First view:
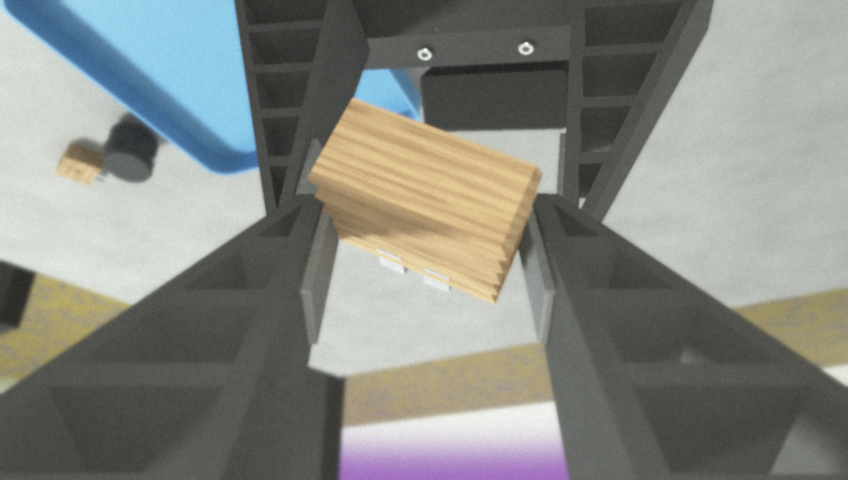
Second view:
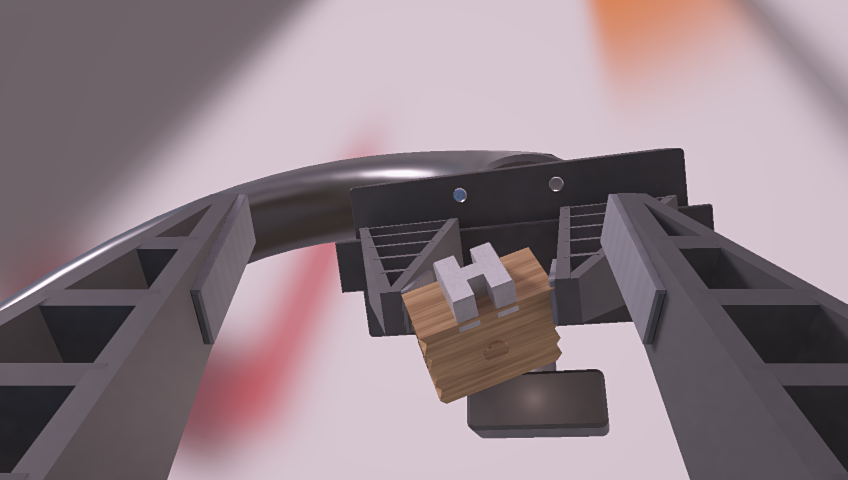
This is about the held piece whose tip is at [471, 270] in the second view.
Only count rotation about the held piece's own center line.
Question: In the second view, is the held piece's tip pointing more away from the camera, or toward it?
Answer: toward

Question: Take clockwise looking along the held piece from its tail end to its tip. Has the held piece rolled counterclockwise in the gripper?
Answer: no

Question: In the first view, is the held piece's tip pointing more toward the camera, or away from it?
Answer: away

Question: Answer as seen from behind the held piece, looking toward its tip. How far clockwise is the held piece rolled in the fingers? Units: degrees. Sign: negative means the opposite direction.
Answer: +24.1

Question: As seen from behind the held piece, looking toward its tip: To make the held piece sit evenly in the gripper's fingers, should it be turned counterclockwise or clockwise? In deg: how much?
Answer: counterclockwise, 24.1°
